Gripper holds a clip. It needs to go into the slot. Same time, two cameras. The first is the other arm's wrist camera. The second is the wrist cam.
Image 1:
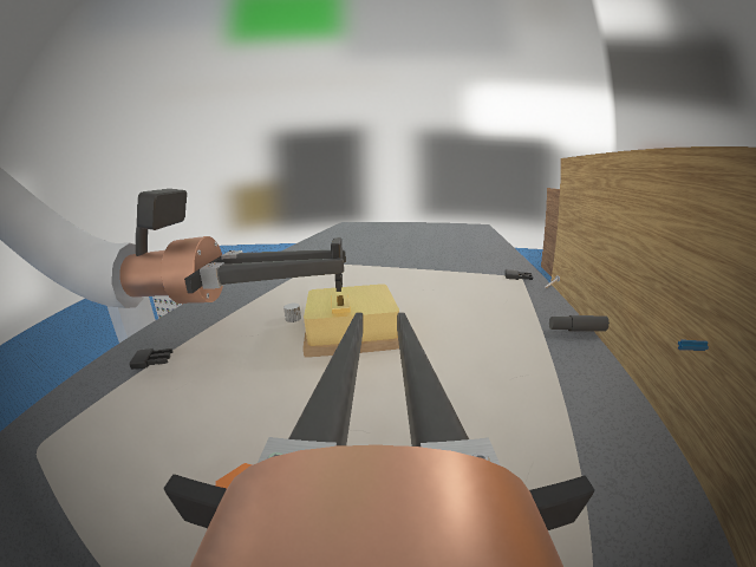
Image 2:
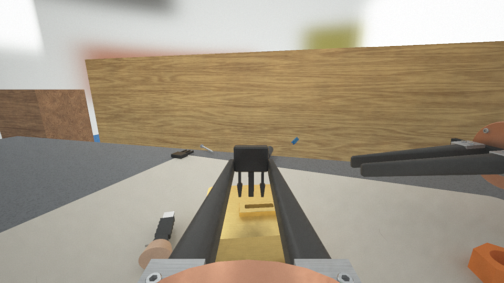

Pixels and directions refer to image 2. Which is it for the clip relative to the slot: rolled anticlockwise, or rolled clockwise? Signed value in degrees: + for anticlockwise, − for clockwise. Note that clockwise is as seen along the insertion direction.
-5
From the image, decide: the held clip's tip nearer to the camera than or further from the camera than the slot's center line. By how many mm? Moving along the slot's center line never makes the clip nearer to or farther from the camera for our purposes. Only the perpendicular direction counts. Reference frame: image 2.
nearer, 0.4 mm
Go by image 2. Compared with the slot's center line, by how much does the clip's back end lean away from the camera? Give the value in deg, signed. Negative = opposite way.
0
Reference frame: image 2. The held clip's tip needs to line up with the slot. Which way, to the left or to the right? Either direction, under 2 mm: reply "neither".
right
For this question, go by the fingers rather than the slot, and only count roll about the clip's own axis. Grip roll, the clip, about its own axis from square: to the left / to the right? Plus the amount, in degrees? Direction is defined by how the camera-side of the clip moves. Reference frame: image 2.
0°
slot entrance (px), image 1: [340, 300]
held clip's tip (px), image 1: [339, 287]
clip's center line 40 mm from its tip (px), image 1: [336, 243]
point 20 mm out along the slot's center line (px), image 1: [338, 278]
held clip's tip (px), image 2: [251, 195]
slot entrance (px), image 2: [259, 205]
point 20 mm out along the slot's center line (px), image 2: [259, 183]
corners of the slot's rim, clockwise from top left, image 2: [244, 204], [272, 203], [274, 207], [244, 208]
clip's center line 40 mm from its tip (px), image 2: [251, 149]
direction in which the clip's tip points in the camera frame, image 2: [0.00, 0.97, 0.24]
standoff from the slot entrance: 9.5 mm
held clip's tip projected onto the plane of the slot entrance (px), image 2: [251, 206]
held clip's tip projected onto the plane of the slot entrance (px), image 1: [340, 297]
